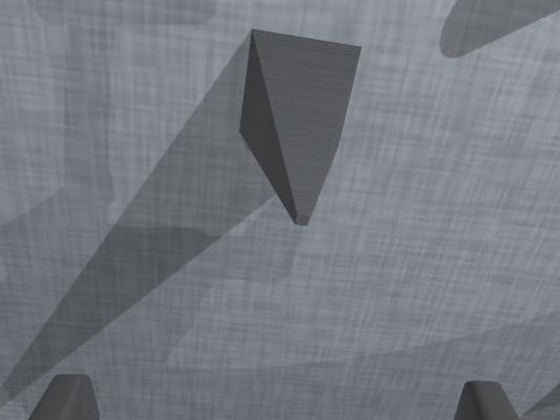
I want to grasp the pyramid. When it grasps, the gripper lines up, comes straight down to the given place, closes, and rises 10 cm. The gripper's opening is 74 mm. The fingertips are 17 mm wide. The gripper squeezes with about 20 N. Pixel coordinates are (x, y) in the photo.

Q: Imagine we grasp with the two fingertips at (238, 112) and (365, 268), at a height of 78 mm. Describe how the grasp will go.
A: It's held firmly, and lifts cleanly.
